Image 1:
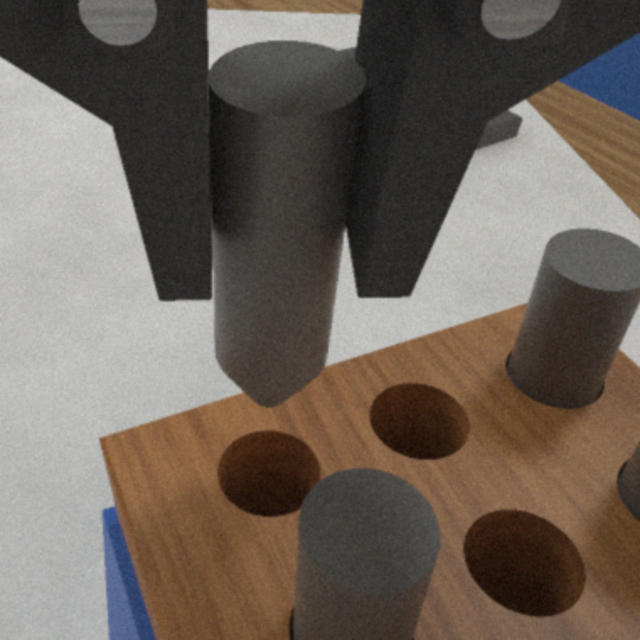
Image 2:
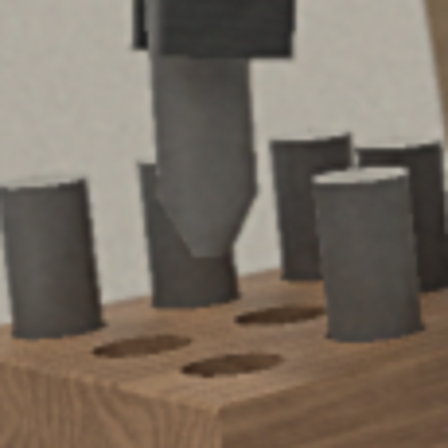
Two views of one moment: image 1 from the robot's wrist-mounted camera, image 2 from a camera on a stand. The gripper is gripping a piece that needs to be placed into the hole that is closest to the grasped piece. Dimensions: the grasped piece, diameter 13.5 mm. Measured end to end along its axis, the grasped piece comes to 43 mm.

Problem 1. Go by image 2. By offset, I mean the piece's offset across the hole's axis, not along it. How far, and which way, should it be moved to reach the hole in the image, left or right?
1.2 mm right
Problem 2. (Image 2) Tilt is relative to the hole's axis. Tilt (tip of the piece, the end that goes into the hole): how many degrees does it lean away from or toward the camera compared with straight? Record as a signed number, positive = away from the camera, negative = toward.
-2°
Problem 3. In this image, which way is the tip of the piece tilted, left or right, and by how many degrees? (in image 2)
Left, 2 degrees
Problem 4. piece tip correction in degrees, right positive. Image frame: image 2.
2
